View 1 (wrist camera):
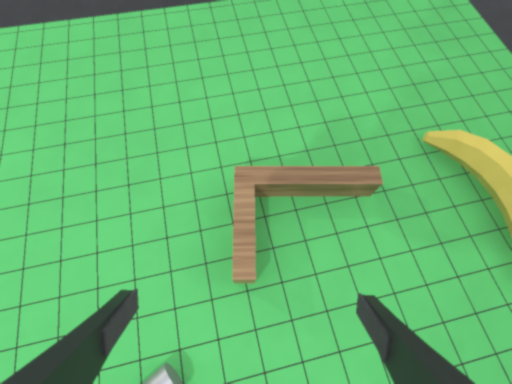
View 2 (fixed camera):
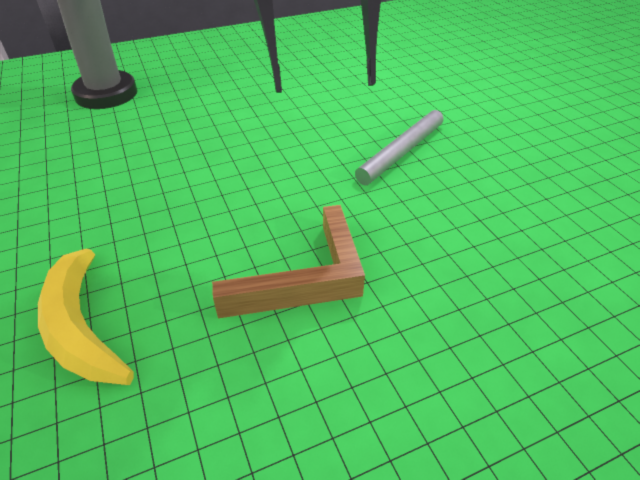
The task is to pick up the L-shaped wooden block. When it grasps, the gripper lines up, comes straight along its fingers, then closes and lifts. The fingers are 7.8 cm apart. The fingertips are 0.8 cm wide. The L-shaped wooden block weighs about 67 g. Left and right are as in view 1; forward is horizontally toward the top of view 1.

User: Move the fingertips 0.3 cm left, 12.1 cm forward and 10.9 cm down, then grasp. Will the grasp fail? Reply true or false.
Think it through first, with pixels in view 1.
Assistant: Open fingertips: [201, 158] and [290, 161]
Their height above the table: 3.9 cm
Way in: clear.
Between the pads: nothing. They close 1.2 cm to the side of it.
Answer: true
